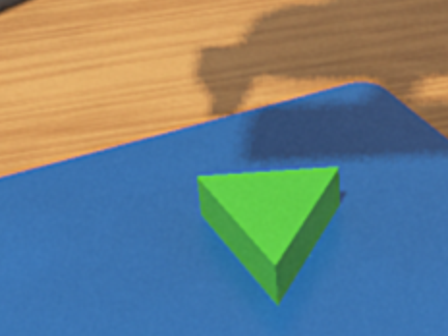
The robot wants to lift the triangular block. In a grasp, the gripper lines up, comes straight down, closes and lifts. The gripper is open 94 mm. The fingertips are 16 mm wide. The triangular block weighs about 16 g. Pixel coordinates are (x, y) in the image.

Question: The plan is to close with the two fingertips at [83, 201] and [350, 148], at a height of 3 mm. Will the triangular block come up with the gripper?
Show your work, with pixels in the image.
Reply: Way in: clear.
Between the pads: nothing. They close 10 mm to the side of it.
Answer: No.
